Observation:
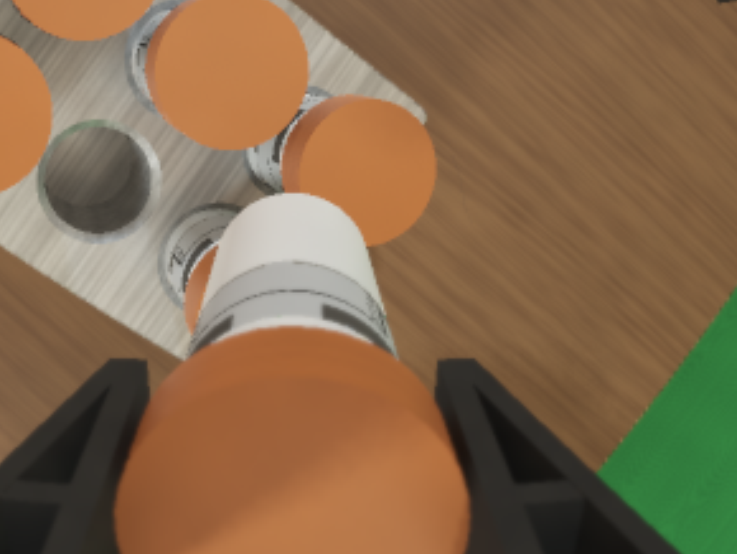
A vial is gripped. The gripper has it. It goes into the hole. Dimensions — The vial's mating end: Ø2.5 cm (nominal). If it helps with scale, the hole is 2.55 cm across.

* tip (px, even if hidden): (292, 265)
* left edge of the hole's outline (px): (45, 184)
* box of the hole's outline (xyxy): [45, 127, 153, 235]
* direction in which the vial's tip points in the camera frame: [0.00, -0.09, 1.00]
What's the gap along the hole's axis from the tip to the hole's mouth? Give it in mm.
Hard to tell from nearly end-on: about 53 to 75 mm. A side view would settle it.
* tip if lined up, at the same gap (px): (150, 261)
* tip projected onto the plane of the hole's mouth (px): (198, 187)
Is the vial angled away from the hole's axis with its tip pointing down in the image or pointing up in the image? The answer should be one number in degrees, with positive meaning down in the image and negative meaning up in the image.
-1
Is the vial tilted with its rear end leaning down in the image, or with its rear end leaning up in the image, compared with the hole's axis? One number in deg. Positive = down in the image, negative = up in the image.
+1
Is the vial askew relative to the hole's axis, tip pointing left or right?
right
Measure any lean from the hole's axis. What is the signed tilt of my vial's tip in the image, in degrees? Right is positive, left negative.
18°
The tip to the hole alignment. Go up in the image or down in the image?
up
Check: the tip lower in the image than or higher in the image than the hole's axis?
lower
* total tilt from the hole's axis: 19°
